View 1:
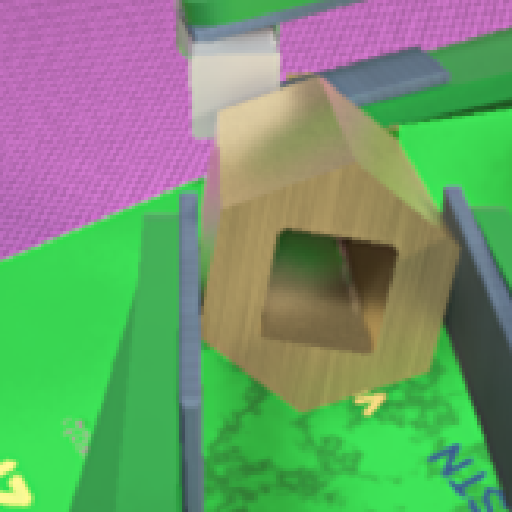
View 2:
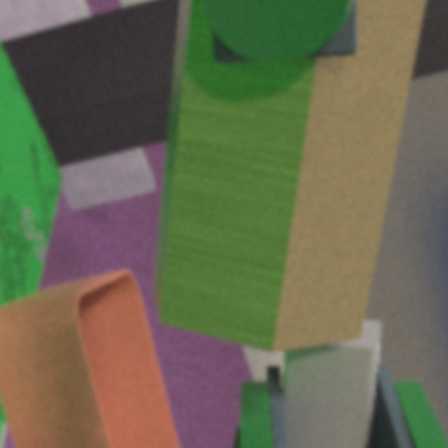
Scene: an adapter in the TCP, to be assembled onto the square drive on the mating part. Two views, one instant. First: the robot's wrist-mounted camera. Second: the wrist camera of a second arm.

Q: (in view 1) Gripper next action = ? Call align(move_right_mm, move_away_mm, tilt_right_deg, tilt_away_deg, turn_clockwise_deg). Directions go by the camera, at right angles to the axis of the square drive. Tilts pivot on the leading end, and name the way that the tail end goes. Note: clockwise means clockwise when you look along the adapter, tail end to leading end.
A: align(-7.1, -11.6, 0, 6, -10)
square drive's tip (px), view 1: (235,97)
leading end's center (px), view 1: (298,175)
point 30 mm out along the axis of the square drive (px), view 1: (243,179)
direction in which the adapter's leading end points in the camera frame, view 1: [0.01, -0.32, 0.95]
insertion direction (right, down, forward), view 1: [0.00, -0.41, 0.91]
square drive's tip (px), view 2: (334,330)
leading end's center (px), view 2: (252,313)
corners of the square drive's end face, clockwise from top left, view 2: (296,313), (381,321), (377,349), (284,340)
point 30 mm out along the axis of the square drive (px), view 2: (351,110)
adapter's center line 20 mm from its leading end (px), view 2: (274,160)
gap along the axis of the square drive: 4.3 mm
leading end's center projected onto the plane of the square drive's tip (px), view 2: (251,343)
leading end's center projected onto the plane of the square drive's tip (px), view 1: (295,163)
